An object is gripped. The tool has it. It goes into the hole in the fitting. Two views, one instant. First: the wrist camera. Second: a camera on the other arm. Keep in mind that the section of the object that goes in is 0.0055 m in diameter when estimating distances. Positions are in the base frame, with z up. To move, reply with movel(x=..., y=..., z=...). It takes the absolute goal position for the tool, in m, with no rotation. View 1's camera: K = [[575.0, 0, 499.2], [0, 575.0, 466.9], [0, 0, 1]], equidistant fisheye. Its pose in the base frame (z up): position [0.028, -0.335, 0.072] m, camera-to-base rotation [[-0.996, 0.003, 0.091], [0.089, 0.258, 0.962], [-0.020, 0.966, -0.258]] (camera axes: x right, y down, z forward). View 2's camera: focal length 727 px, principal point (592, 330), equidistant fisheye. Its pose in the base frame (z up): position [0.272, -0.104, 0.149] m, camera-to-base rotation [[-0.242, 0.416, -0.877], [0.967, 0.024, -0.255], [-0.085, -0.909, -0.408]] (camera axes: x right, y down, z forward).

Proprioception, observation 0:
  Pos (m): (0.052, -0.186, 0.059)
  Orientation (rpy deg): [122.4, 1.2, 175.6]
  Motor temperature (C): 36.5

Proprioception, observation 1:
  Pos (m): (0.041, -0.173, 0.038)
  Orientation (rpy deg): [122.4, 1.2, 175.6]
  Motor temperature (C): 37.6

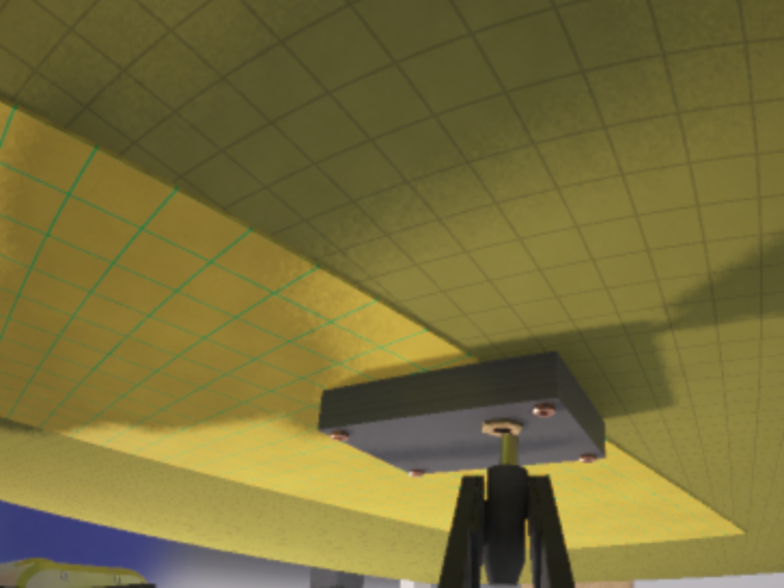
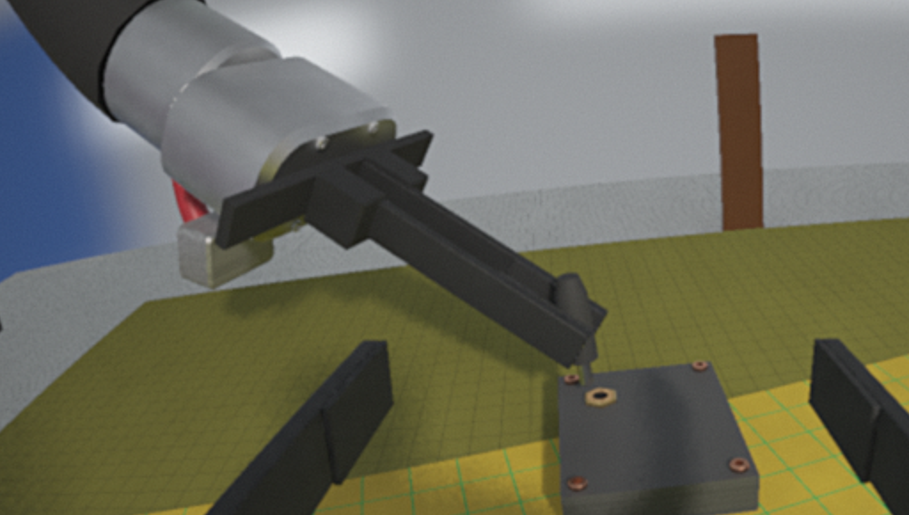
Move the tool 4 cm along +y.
movel(x=0.041, y=-0.133, z=0.038)
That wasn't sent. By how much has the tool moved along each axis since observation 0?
(-0.011, 0.013, -0.021)
